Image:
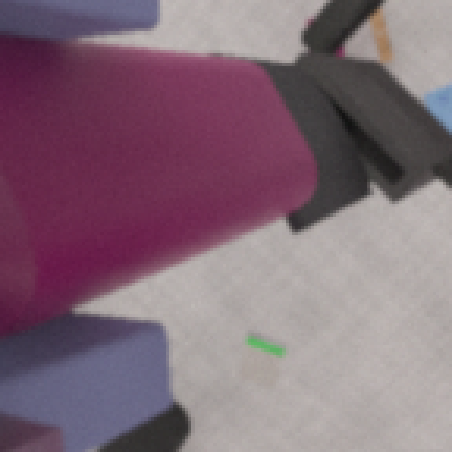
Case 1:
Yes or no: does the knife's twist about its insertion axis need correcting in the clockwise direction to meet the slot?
No
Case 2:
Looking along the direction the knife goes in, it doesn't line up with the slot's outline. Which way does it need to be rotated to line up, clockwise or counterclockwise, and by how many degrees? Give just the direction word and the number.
counterclockwise 16.2
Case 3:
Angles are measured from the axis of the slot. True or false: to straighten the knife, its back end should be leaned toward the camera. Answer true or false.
false
